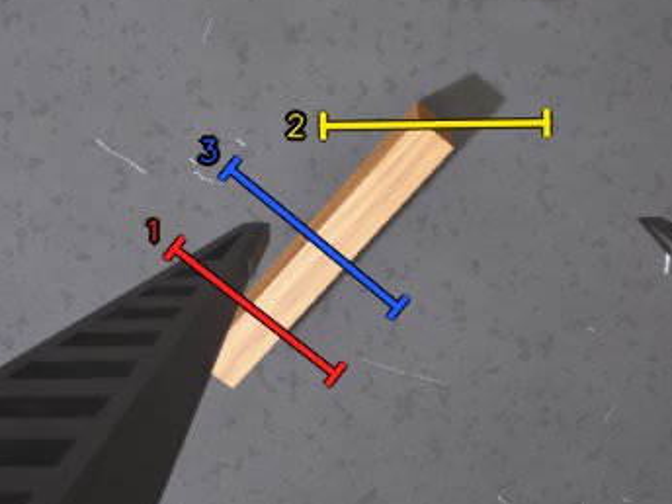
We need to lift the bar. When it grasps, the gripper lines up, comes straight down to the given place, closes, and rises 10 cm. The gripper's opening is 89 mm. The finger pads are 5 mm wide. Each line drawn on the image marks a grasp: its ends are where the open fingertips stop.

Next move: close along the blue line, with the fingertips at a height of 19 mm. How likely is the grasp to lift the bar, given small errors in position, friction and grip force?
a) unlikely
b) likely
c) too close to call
b
